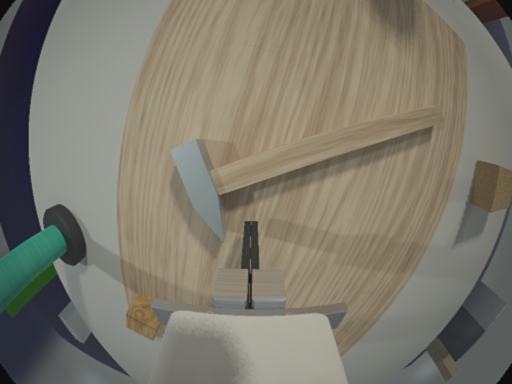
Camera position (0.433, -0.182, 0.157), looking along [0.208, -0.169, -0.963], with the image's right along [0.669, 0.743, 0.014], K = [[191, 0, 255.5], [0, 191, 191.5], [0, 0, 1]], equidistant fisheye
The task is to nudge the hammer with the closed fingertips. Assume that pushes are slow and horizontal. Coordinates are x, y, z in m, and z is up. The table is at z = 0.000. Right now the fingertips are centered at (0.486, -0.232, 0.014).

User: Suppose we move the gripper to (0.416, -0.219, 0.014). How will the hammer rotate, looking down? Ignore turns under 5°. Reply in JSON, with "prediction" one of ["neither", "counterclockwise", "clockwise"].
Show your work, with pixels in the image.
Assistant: The push goes from (251, 230) to (202, 157).
In the image, it goes mostly up.
The center of mass is at (228, 174).
The push's line passes left of the center of mass.
Pushing up, left of the center of mass, turns it clockwise.
Answer: {"prediction": "clockwise"}

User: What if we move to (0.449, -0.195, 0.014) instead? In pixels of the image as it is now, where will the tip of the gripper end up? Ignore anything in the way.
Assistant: (253, 166)

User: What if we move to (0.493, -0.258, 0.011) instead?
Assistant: (234, 250)
